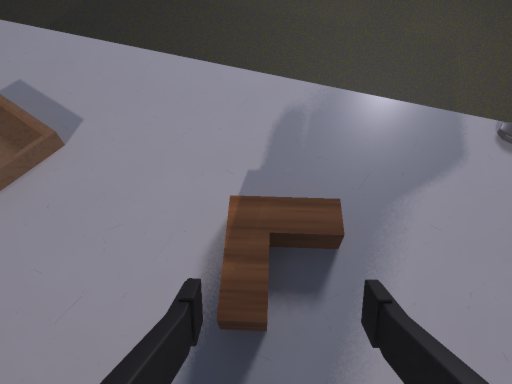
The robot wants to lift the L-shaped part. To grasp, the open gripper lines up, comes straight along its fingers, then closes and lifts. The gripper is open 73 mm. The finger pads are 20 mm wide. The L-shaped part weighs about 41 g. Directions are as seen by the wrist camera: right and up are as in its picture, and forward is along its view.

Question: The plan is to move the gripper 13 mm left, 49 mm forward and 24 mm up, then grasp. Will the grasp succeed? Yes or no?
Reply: Yes
